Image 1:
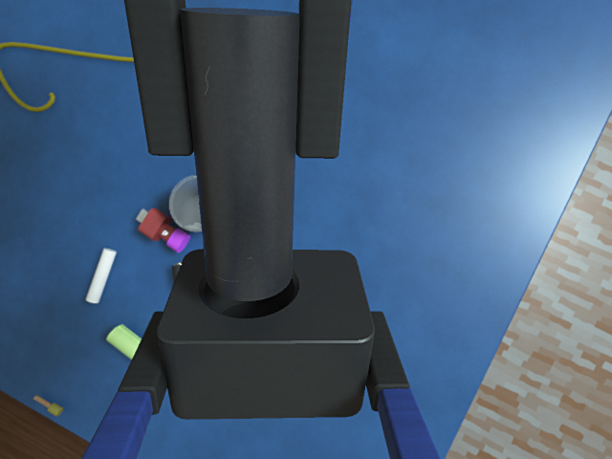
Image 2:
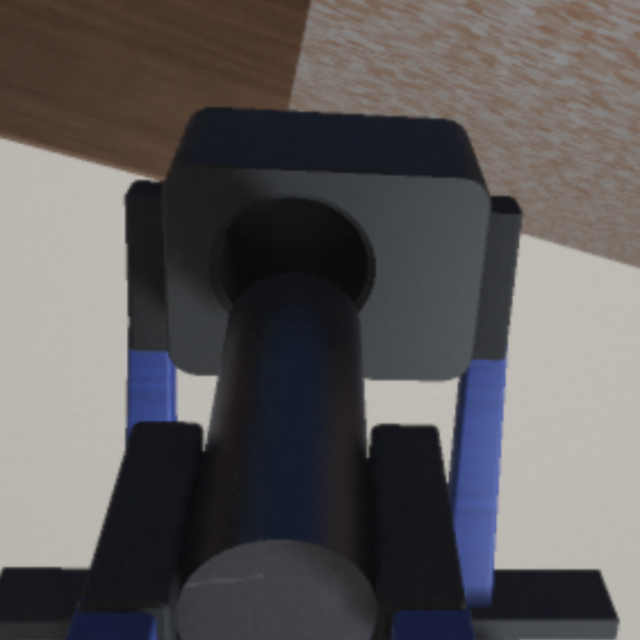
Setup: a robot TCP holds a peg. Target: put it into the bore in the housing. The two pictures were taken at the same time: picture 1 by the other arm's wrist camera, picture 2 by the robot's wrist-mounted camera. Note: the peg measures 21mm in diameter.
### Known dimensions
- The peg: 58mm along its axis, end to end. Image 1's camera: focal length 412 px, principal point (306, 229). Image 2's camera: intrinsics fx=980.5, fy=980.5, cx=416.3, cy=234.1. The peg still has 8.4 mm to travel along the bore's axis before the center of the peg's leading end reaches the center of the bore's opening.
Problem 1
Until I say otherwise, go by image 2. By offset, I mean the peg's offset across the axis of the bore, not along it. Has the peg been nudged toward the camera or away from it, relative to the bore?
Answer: Away from it
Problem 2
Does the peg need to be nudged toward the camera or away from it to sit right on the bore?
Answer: Toward it
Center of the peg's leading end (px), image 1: (249, 273)
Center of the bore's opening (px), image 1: (249, 284)
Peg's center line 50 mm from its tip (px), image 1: (242, 58)
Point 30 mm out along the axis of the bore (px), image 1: (246, 183)
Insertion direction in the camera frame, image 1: [-0.04, 0.86, 0.51]
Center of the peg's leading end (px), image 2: (294, 330)
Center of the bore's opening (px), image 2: (292, 269)
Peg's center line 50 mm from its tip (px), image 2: (280, 562)
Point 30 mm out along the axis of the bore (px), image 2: (285, 372)
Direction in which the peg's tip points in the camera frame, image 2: [-0.08, -0.43, 0.90]
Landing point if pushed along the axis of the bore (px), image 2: (296, 304)
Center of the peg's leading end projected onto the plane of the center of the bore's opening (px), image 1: (250, 299)
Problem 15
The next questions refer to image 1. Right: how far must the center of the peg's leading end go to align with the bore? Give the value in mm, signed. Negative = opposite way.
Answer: -0.1
